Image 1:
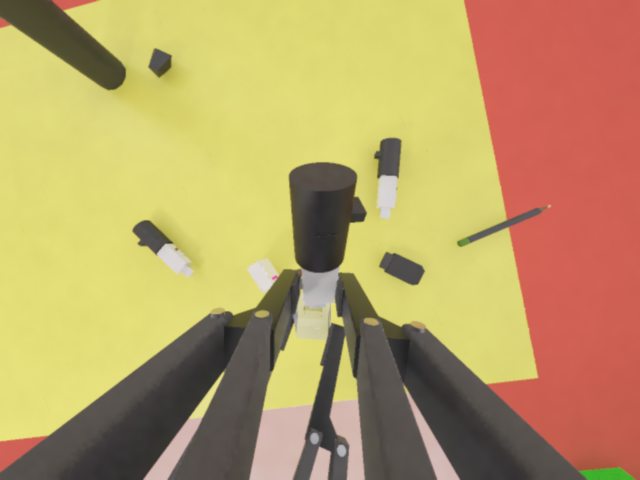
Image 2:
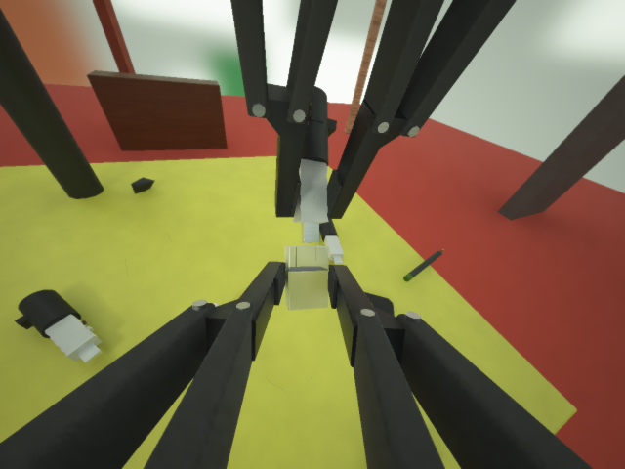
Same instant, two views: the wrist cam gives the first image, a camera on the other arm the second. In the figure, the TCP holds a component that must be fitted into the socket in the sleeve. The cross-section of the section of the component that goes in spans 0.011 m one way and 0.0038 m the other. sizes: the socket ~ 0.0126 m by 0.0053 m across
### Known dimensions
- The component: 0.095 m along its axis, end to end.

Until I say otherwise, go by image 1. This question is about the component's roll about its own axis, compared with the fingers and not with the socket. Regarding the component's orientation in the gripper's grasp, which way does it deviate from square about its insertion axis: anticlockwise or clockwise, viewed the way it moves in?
Anticlockwise
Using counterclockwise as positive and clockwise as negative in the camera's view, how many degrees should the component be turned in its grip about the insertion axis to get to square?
-11°
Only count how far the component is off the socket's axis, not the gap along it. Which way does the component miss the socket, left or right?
right
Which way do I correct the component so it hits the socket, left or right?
left
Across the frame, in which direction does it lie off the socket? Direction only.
right
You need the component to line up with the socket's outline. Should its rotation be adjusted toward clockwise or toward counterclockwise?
It should be adjusted toward clockwise.
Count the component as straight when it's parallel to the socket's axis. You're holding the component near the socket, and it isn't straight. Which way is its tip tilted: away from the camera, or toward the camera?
toward
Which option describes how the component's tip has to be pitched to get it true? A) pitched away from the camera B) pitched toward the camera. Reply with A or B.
A
